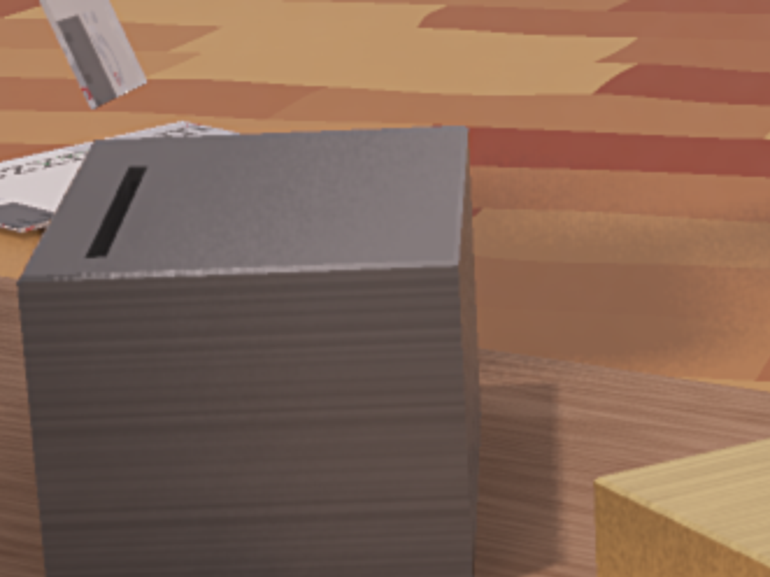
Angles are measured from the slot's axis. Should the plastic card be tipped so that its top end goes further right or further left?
right
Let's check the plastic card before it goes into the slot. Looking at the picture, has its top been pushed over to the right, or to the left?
Left
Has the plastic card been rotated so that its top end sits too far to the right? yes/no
no
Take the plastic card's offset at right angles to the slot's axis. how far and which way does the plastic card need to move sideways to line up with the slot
1.9 mm left
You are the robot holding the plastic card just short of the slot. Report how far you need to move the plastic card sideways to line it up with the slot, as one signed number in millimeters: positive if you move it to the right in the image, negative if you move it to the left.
-1.9 mm
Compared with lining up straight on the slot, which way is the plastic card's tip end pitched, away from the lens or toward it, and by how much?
Toward the lens, 11.4°
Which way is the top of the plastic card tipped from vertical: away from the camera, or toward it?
away
